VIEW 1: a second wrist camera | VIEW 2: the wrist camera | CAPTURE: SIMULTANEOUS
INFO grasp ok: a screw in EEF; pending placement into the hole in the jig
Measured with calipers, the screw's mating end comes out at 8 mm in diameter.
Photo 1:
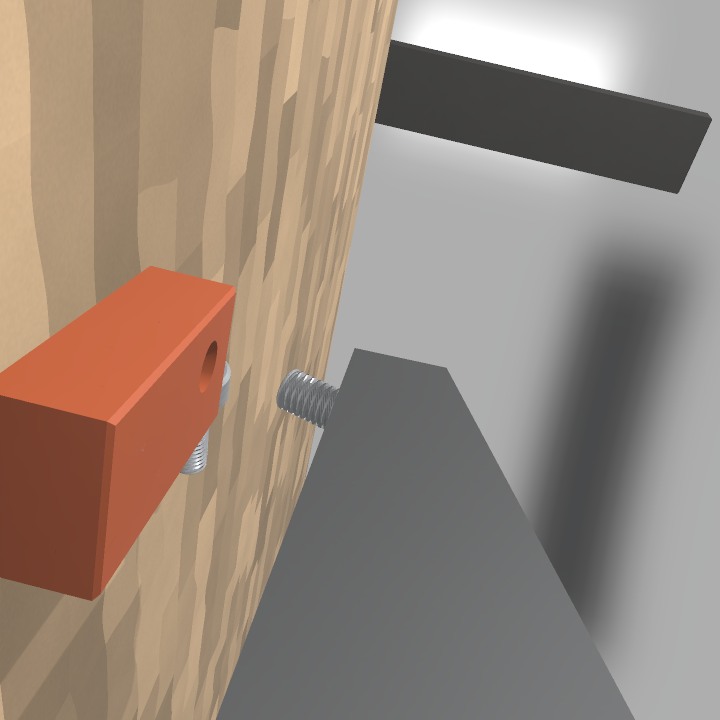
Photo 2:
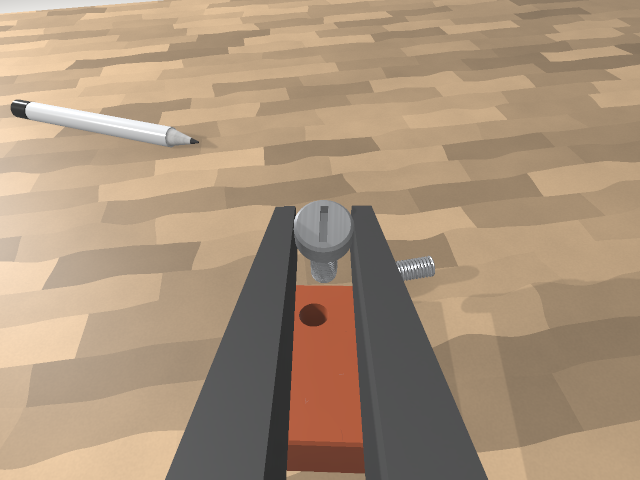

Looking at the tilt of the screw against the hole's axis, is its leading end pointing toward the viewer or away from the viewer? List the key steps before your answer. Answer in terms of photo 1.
If it were straight, the screw would be seen about 84° from end-on
It's seen about 67° from end-on
Its rear end leans 84 - 67 = 17° toward the viewer, so its leading end points away from the viewer
Answer: Away
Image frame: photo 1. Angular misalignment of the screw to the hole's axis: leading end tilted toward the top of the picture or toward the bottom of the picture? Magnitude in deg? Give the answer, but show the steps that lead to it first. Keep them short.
Leading end at [287, 388]
10 mm back along its center line: [334, 410]
If it were straight, that would be at [341, 401]
The difference has a component of 10.4 px toward the bottom of the picture
At about 5.61 px/mm, that's 10.4 / 5.61 = 1.9 mm
Its rear end leans asin(1.9 / 10) = 11° that way, so its leading end points toward the top of the picture
Answer: 11° up
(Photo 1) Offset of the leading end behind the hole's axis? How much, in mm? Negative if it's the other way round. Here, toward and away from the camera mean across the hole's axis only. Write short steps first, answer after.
Photo 1: leading end at [287, 388], hole at [208, 366]
Photo 2: leading end at [324, 271], hole at [313, 314]
Let g be the gap along the axis, d the offset away from photo 1's camera, and s the offset downward in photo 1
s ≈ 0.4 mm
In photo 1 it looks 14.6 mm out along the axis: 0.98 g + 0.22 d = 14.6
In photo 2 it looks 4.0 mm across the axis (right is positive): 0.55 d + 0.84 s = 4.0
Solving: g = 13.4 mm, d = 6.7 mm
Answer: 6.7
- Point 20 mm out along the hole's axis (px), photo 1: [321, 394]
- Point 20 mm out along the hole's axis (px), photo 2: [310, 270]
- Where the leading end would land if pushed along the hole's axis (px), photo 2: [325, 300]
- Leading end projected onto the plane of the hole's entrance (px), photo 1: [216, 370]
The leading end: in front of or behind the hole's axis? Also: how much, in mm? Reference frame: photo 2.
5.5 mm behind
